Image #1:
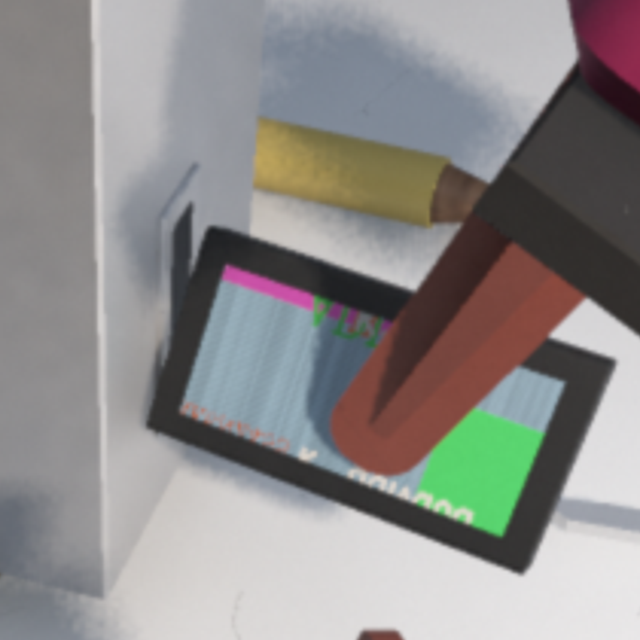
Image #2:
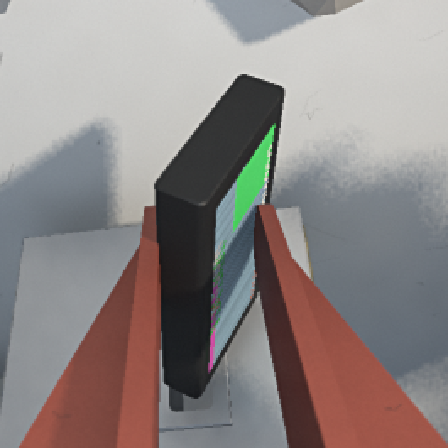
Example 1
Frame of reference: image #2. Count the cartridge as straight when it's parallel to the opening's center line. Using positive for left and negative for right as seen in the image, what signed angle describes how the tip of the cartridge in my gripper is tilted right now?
9°
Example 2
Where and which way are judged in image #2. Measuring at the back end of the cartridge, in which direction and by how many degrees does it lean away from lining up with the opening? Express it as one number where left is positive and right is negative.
-9°
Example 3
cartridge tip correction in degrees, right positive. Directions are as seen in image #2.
9
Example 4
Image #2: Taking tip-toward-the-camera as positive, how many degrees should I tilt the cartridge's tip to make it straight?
-2 degrees
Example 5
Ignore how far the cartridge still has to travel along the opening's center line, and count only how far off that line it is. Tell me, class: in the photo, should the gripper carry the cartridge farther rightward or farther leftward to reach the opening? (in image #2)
It should carry it farther leftward.
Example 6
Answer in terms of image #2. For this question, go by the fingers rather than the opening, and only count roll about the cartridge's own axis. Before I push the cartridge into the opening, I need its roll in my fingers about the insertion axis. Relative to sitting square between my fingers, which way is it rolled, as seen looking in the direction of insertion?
Clockwise
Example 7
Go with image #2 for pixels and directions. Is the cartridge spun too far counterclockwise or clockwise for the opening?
Clockwise
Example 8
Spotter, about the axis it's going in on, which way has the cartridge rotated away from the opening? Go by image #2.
Clockwise
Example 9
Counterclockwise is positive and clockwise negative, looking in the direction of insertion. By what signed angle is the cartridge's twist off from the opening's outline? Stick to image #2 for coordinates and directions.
-30°
